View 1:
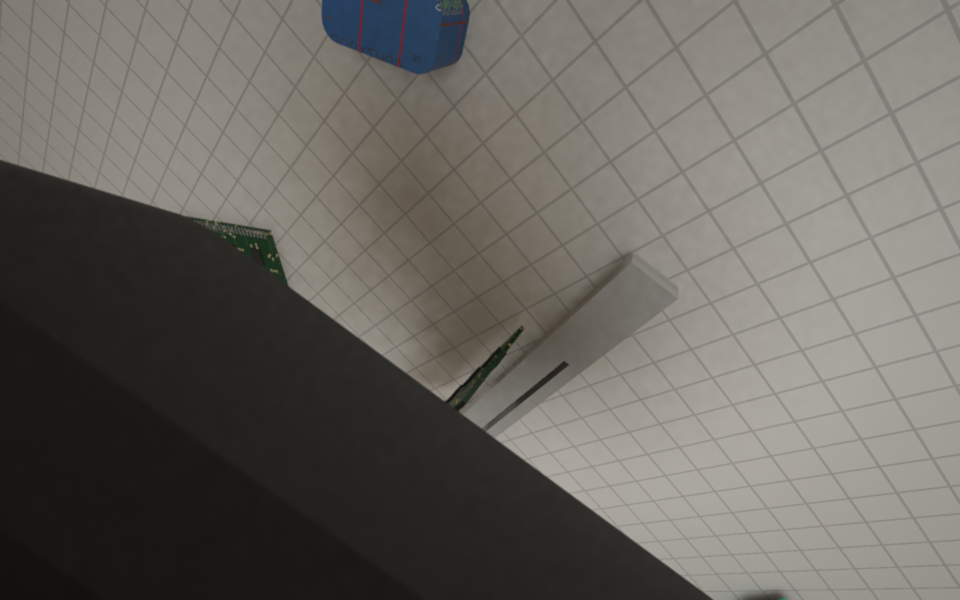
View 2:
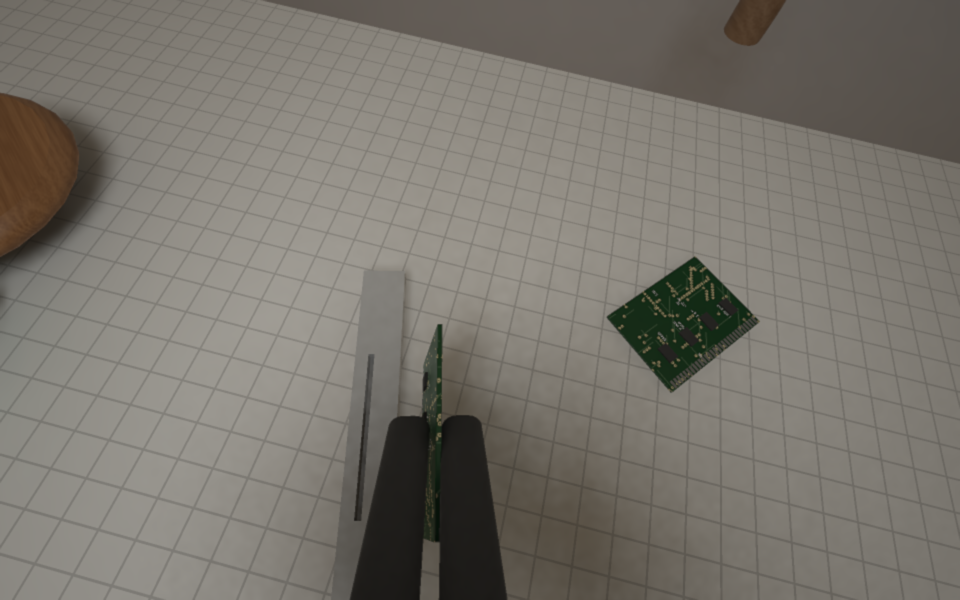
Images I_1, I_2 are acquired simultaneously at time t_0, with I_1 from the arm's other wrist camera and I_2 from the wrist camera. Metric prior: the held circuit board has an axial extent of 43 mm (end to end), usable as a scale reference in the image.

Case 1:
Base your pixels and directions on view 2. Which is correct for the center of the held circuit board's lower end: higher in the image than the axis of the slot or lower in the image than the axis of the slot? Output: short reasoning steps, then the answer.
Leading end at [423, 443], slot at [365, 430]
Gap along the axis ≈ 4.8 mm
Pushed straight in, it lands at [423, 445]
Its miss has a component of 13.9 px down in the image
Scale that way ≈ 2.72 px/mm
Offset = 13.9 / 2.72 = 5.1 mm
=> Lower

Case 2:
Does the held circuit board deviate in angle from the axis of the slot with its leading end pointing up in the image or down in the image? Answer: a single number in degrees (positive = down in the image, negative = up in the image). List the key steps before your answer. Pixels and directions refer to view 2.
Leading end at [423, 443]
30 mm back along its center line: [433, 429]
If it were straight, that would be at [419, 430]
The difference has a component of 1.1 px up in the image
At about 3.3 px/mm, that's 1.1 / 3.3 = 0.3 mm
Its rear end leans asin(0.3 / 30) = 1° that way, so its leading end points down in the image
=> +1

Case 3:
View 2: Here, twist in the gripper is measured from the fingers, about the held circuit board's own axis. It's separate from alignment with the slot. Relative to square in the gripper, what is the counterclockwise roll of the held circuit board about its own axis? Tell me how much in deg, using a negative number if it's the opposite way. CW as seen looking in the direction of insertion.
0

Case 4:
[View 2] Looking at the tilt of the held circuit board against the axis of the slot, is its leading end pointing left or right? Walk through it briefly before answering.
Leading end at [423, 443]
30 mm back along its center line: [433, 429]
If it were straight, that would be at [419, 430]
The difference has a component of 13.8 px right
At about 3.23 px/mm, that's 13.8 / 3.23 = 4.3 mm
Its rear end leans asin(4.3 / 30) = 8° that way, so its leading end points left
=> Left

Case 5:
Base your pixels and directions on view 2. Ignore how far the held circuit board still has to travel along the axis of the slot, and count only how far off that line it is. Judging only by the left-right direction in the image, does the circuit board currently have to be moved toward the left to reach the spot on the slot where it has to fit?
Yes

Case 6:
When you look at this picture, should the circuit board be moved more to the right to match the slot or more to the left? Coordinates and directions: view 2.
left

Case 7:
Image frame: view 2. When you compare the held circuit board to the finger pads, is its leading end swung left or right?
Left
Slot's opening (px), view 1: [520, 399]
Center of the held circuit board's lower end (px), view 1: [480, 368]
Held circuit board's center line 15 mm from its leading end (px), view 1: [462, 391]
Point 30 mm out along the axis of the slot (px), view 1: [497, 458]
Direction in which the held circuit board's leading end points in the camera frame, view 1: [0.46, -0.45, 0.76]
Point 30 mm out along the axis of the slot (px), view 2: [350, 415]
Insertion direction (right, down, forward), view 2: [-0.08, 0.43, 0.90]
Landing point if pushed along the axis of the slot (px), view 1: [484, 361]

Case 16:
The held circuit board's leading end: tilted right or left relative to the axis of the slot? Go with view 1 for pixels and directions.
Right

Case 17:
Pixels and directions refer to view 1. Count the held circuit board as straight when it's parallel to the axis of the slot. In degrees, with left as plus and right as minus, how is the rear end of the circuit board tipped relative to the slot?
+8°
